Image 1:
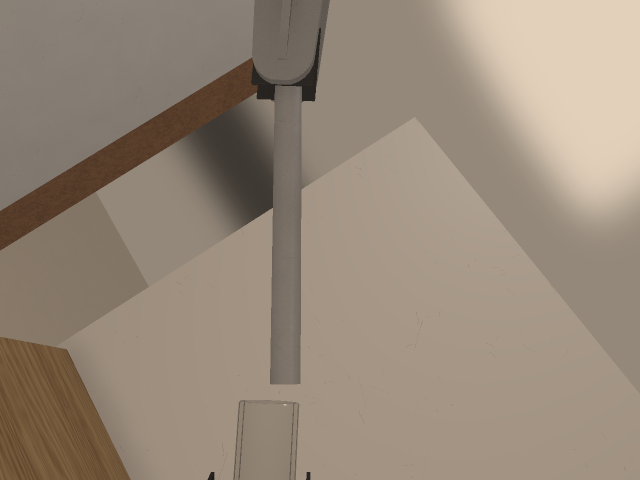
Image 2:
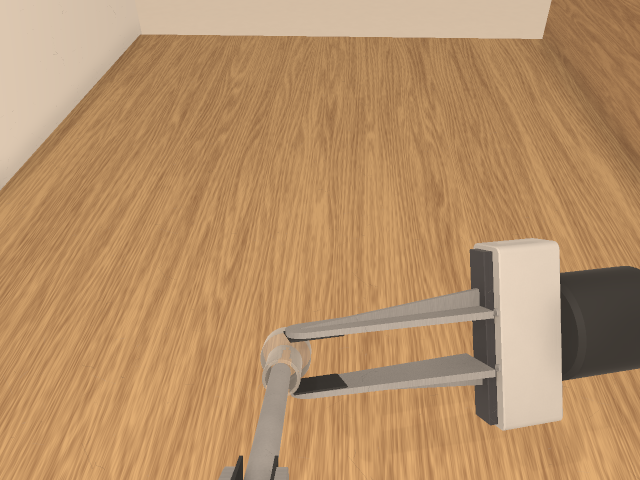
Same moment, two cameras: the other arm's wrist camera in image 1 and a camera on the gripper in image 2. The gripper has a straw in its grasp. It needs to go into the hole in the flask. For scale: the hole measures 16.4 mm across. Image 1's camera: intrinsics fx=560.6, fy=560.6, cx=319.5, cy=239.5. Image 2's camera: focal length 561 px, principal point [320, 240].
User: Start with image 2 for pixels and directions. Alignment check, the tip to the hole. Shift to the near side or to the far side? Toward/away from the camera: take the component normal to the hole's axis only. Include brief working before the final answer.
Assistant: Image 2: tip at [280, 372], hole at [281, 378]
Image 1: tip at [285, 384], hole at [269, 401]
Let g be the gap along the axis, d the offset away from image 2's camera, and s the offset to the right in image 2
s ≈ -0.9 mm
In image 2 it looks -2.9 mm out along the axis: 0.3 g + 0.95 d = -2.9
In image 1 it looks 5.8 mm out along the axis: 1.0 g + 0.02 d - 0.05 s = 5.8
Solving: g = 5.9 mm, d = -4.9 mm
Answer: far side

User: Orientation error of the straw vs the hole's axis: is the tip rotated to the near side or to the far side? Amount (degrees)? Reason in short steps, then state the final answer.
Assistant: If it were straight, the straw would be seen about 17° from end-on
It's seen about 20° from end-on
Its tail end leans 20 - 17 = 3° to the far side, so its tip points to the near side
Answer: near side, 3 deg

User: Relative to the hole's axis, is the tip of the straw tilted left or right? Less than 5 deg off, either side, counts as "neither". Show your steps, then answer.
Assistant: Tip at [280, 372]
50 mm back along its center line: [272, 413]
If it were straight, that would be at [272, 408]
The difference has a component of 1.3 px right
At about 2.44 px/mm, that's 1.3 / 2.44 = 0.5 mm
Its tail end leans asin(0.5 / 50) = 1° that way, so its tip points left
Answer: neither
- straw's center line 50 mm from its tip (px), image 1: [286, 235]
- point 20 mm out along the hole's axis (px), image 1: [272, 339]
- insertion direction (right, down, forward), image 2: [0.00, -0.06, 1.00]
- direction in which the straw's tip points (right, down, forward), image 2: [0.00, -0.10, 0.99]
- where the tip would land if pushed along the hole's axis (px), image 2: [281, 369]
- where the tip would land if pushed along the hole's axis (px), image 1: [284, 402]

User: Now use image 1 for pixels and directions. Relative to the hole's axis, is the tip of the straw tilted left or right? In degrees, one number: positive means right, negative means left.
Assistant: 3

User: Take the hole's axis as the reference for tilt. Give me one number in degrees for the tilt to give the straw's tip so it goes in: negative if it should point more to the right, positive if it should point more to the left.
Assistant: +3°

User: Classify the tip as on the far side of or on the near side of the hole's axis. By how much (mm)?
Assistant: near side, 0.9 mm
